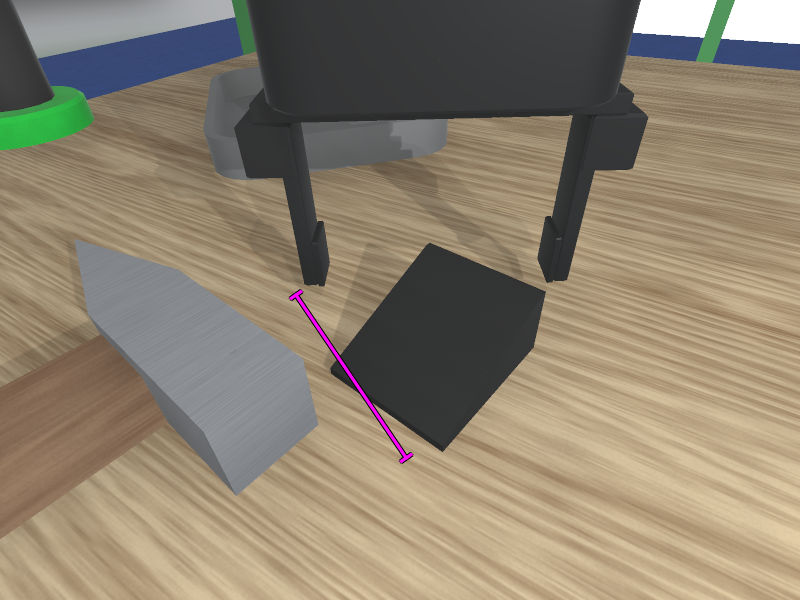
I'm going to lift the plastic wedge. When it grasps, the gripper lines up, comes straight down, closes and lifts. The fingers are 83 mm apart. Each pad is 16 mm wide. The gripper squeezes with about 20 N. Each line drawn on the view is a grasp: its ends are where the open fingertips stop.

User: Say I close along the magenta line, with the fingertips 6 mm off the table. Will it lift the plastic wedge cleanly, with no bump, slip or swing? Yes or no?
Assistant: No
